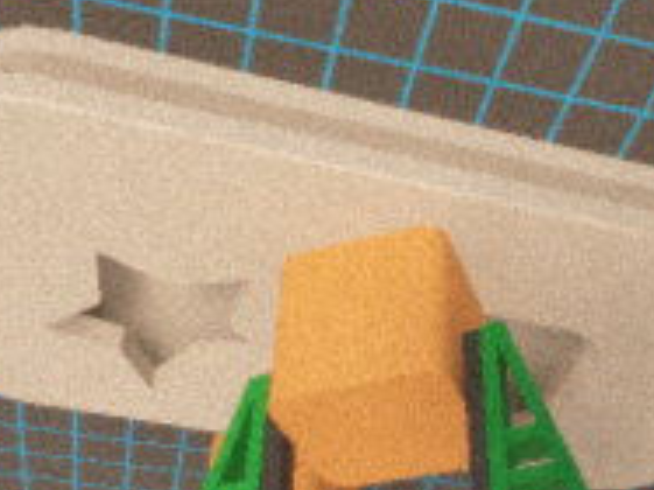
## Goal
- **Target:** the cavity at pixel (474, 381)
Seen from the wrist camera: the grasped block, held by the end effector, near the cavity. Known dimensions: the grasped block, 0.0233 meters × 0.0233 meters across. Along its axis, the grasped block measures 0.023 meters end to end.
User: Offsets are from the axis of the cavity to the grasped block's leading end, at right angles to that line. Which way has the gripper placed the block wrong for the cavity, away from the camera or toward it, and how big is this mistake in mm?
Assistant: Toward the camera, 22 mm.
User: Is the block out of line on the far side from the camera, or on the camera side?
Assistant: On the camera side, 22 mm.
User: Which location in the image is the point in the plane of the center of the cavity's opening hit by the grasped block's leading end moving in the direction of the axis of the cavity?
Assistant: [386, 292]
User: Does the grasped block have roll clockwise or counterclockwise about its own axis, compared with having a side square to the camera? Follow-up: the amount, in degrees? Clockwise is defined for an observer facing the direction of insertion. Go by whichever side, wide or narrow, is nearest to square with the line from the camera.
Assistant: 21° counterclockwise
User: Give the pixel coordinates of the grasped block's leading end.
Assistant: [386, 292]
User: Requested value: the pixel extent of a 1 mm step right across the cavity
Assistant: 6.4
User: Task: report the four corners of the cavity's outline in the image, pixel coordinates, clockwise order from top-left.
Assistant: [411, 308], [600, 344], [526, 441], [359, 414]
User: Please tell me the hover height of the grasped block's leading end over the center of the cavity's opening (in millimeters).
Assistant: 0
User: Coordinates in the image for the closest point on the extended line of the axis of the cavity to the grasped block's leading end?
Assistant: [474, 381]
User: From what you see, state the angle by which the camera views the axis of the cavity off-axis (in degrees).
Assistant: 56
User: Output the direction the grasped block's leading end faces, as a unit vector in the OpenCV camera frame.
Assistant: [0.01, -0.79, 0.61]
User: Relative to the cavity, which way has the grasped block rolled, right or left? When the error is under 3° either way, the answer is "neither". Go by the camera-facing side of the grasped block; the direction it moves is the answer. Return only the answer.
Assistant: left
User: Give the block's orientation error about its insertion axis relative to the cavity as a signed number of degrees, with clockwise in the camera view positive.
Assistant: -36°
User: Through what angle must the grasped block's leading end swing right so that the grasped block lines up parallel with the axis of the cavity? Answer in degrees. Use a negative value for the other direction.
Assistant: 0
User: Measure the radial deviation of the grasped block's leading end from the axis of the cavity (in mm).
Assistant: 26
